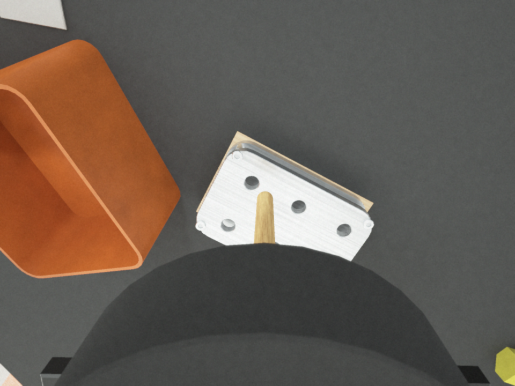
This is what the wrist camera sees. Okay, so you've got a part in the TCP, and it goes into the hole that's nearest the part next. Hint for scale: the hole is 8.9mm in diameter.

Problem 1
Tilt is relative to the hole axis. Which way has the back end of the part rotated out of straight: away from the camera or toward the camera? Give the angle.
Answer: Toward the camera, 3°
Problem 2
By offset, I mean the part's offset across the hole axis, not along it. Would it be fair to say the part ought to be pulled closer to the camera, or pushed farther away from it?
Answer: pushed
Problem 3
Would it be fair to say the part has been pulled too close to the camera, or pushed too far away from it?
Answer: pulled
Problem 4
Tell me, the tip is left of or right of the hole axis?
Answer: right
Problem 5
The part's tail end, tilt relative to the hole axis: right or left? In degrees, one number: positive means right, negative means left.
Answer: 1
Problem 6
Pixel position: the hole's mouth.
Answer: (251, 183)
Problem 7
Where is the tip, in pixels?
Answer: (265, 198)
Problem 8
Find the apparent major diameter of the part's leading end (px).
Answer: 12 px
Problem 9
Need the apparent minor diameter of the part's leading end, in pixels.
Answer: 12 px
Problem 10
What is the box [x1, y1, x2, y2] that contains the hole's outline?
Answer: [244, 176, 258, 190]
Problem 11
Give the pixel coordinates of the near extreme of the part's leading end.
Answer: (265, 192)
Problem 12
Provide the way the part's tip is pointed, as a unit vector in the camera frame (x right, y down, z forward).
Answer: [0.02, -0.31, 0.95]
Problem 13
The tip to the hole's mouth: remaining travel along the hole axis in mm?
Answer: 28.2 mm
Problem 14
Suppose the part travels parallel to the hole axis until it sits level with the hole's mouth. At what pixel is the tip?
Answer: (266, 180)
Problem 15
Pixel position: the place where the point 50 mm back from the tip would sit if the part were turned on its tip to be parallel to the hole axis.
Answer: (260, 243)
